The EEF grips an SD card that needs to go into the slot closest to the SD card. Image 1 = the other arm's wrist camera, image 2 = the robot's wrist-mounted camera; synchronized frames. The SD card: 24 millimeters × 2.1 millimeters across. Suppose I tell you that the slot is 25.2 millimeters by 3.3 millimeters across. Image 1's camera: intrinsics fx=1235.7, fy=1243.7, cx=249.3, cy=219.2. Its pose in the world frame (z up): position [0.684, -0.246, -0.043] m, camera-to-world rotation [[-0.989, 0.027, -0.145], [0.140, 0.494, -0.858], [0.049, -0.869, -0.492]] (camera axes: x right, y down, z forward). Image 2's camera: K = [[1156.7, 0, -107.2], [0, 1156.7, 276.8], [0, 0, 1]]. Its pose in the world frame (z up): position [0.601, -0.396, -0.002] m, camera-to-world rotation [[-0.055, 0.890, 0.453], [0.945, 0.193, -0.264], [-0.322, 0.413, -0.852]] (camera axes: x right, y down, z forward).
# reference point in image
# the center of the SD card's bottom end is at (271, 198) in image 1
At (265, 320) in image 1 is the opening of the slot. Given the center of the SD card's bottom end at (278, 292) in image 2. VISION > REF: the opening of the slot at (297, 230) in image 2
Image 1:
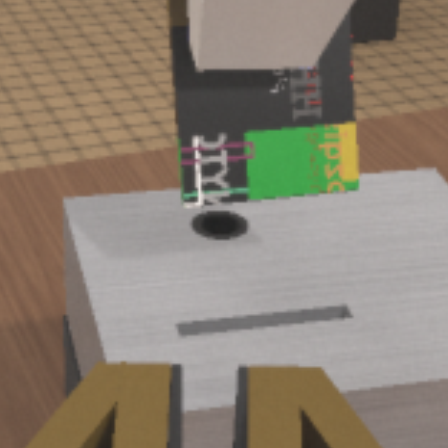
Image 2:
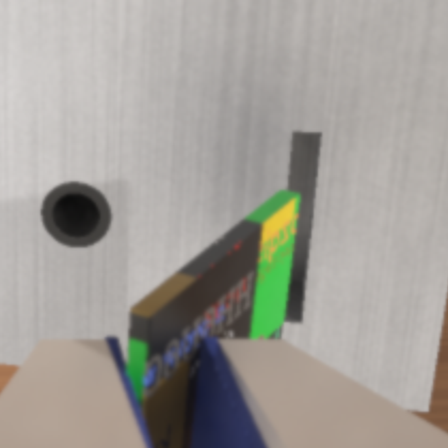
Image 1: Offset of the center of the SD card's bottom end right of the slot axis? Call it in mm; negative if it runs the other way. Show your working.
Leading end at (271, 198), slot at (265, 320)
Gap along the axis ≈ 18.6 mm
Pushed straight in, it lands at (263, 314)
Its miss has a component of 1.8 px left
Scale that way ≈ 7.09 px/mm
Offset = 1.8 / 7.09 = 0.3 mm
=> -0.3
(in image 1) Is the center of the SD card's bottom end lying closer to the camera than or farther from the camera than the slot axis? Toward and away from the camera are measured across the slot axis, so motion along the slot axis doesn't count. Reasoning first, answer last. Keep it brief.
Image 1: leading end at (271, 198), slot at (265, 320)
Image 2: leading end at (278, 292), slot at (297, 230)
Let g be the gap along the axis, d the offset away from image 1's camera, and s the offset to the right in image 1
s ≈ -0.3 mm
In image 1 it looks 16.3 mm out along the axis: 0.83 g + 0.56 d = 16.3
In image 2 it looks -1.6 mm across the axis (right is positive): -0.94 d + 0.33 s = -1.6
Solving: g = 18.6 mm, d = 1.6 mm
=> farther
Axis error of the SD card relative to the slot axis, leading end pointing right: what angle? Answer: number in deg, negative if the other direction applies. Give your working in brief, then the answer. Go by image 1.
Leading end at (271, 198)
10 mm back along its center line: (266, 123)
If it were straight, that would be at (275, 130)
The difference has a component of 9.7 px left
At about 7.6 px/mm, that's 9.7 / 7.6 = 1.3 mm
Its back end leans asin(1.3 / 10) = 7° that way, so its leading end points right
=> 7
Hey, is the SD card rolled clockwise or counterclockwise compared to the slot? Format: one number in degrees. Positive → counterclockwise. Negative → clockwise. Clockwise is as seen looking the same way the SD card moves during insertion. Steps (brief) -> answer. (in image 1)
Across its leading end, its midline runs from (183, 207) to (356, 189)
Matched to the slot, that would run from (183, 207) to (355, 189)
So it's rolled about 2° clockwise
=> -2
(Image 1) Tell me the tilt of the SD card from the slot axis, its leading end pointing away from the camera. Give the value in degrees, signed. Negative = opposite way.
-20
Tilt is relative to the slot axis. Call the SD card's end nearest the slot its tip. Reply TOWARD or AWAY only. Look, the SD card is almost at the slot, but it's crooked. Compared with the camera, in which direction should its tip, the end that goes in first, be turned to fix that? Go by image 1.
AWAY
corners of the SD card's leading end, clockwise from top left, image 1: (182, 205), (354, 188), (359, 190), (184, 208)
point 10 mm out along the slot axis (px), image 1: (269, 259)
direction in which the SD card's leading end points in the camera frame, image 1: [0.07, 0.98, 0.17]
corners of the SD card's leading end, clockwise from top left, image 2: (281, 188), (301, 193), (275, 389), (257, 383)
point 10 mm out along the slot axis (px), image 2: (295, 263)
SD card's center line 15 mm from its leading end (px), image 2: (216, 350)
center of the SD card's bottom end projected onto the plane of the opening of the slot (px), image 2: (284, 228)
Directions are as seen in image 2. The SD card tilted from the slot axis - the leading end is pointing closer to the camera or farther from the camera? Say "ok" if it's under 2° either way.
ok
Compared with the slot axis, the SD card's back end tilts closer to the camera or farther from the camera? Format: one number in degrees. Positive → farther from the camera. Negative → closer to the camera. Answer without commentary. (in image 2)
1
